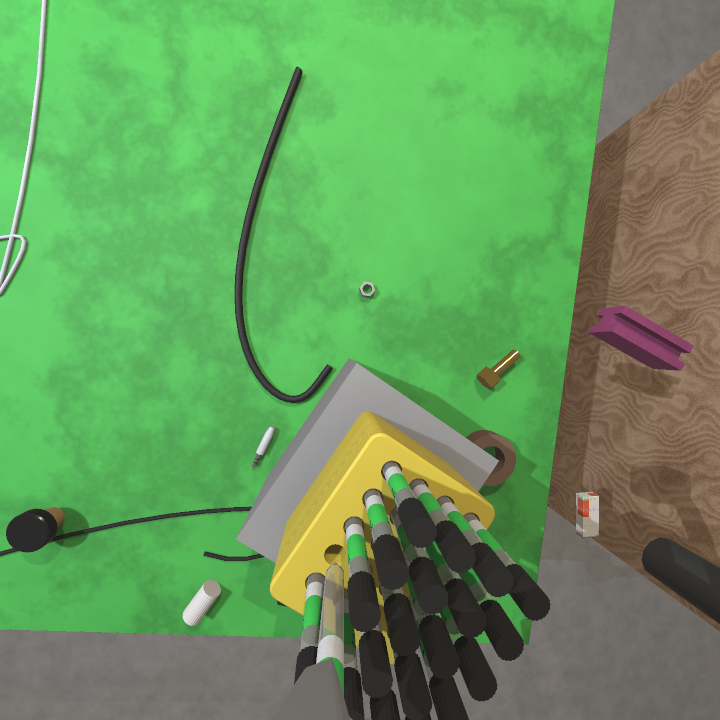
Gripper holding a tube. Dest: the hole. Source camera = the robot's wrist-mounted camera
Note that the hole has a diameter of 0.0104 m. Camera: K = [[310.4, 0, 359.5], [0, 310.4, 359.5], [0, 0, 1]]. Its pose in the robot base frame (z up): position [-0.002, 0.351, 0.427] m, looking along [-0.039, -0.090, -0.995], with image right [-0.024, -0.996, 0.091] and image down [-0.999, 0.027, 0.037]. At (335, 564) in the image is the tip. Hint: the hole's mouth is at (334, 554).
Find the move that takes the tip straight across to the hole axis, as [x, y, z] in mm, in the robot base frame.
[-1.2, 0.1, 0.0]
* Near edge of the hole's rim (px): (334, 544)
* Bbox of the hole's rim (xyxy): [324, 544, 345, 565]
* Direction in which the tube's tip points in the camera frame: [-0.05, 0.08, 1.00]
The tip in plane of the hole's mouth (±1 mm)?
No
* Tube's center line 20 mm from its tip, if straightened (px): (335, 600)
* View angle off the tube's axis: 29°
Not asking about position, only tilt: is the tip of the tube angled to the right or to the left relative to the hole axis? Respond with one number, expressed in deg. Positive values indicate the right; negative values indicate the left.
2
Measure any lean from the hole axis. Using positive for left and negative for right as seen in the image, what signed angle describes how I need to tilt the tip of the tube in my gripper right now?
2°
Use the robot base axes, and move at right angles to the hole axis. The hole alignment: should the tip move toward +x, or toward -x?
-x
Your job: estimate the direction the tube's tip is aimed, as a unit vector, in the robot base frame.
[-0.12, -0.04, -0.99]
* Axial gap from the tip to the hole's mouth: 8.7 mm
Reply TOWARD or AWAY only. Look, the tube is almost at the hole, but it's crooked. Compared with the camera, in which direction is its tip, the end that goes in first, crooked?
AWAY
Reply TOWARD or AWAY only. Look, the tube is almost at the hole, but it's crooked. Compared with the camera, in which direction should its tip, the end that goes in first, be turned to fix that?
TOWARD
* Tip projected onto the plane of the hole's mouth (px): (335, 552)
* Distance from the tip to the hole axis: 1.3 mm
